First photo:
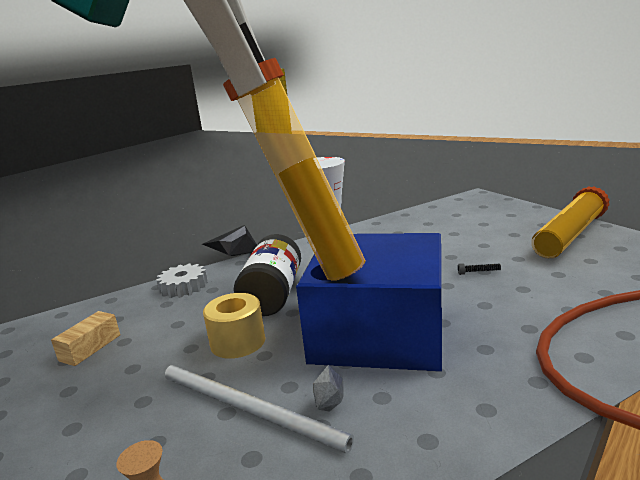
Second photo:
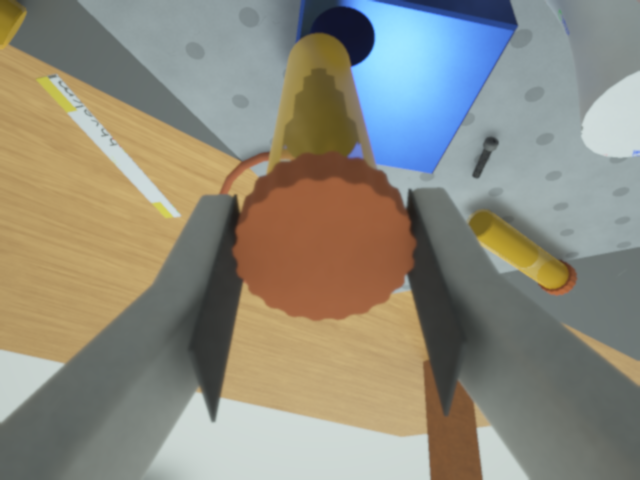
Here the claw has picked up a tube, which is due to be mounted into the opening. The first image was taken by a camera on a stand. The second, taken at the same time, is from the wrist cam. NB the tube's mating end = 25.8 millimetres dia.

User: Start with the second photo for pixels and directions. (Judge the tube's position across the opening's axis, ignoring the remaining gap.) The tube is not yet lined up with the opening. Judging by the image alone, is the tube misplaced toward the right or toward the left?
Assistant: Toward the left

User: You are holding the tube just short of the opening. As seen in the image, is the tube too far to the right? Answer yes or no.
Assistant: No

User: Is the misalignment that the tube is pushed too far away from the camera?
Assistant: Yes

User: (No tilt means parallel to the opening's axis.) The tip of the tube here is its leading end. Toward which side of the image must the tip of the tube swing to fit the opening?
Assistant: Right

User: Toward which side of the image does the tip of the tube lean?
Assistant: Left

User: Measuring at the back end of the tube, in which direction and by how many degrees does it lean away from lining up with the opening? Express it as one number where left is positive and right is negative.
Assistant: -3°

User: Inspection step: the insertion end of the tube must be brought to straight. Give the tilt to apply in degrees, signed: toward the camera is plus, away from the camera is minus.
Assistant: 21°
